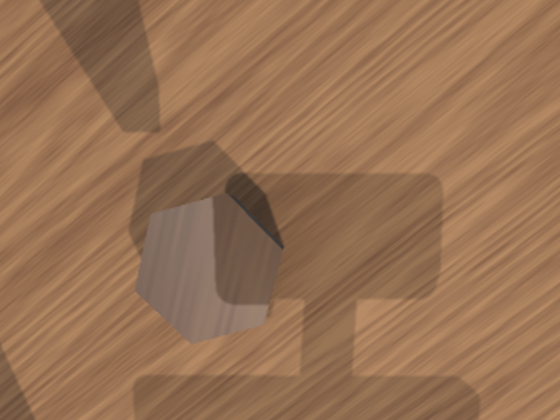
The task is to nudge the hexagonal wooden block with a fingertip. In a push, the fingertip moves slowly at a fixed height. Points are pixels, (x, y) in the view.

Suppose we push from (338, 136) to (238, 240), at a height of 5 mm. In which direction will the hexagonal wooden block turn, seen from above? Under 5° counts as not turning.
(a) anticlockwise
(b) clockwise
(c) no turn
c
